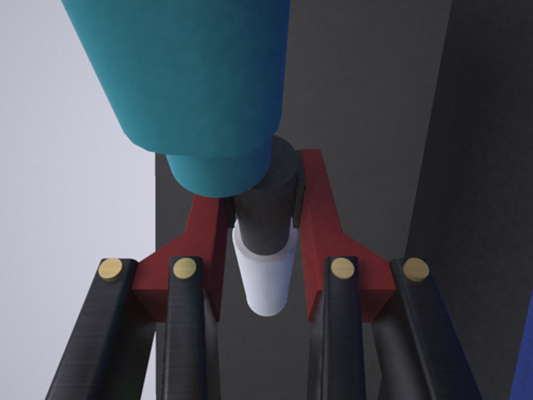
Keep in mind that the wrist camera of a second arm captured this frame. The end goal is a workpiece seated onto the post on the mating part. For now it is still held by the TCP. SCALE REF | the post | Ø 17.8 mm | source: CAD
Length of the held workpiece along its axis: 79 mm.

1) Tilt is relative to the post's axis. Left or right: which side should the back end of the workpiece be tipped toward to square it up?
Left
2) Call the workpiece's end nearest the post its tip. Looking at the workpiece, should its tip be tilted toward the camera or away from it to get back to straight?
away
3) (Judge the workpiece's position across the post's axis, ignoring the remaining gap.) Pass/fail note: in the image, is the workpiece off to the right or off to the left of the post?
Off to the left
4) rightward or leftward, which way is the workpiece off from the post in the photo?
leftward
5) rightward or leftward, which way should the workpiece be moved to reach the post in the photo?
rightward
